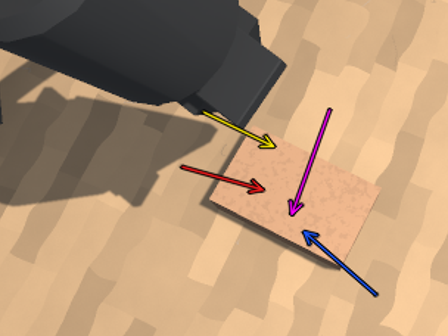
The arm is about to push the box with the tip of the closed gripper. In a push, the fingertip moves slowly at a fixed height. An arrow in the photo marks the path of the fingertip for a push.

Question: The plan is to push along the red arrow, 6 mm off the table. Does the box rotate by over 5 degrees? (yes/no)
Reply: no
